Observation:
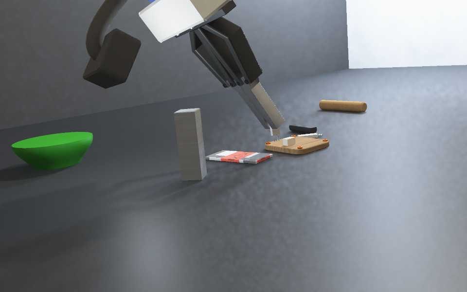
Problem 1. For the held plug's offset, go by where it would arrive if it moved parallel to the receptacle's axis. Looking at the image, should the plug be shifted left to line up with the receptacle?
No
